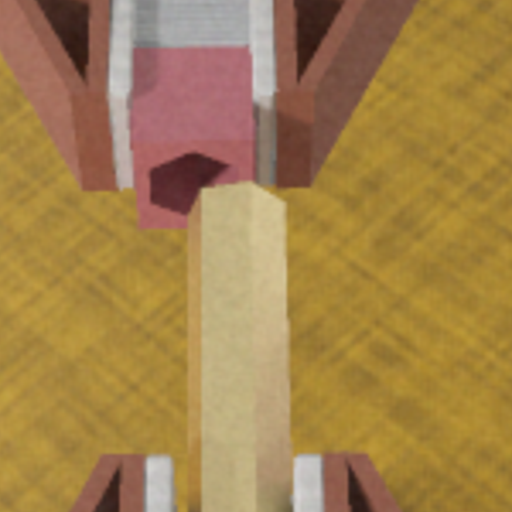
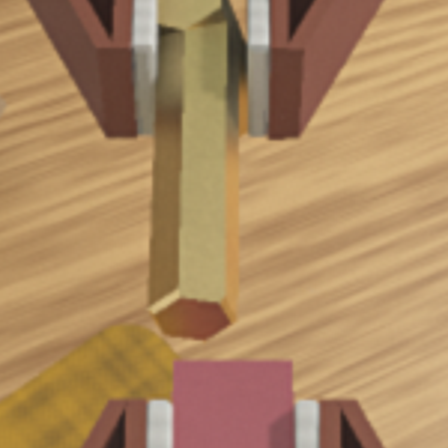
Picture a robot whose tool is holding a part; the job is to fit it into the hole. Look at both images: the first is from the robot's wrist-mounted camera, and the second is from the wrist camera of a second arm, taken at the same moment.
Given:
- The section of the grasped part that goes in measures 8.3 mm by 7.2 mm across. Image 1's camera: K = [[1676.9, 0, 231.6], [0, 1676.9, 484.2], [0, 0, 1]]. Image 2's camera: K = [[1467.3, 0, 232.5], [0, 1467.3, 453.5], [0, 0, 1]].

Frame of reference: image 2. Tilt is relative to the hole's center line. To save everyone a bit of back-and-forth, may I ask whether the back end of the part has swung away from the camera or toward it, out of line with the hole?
Away

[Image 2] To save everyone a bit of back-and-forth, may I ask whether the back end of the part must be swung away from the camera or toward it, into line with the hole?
Toward

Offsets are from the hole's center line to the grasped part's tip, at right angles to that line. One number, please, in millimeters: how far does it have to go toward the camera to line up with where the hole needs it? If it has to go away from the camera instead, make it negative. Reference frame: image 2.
-4 mm

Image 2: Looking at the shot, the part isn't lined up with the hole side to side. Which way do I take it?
Right

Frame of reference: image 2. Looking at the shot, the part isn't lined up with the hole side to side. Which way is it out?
Left
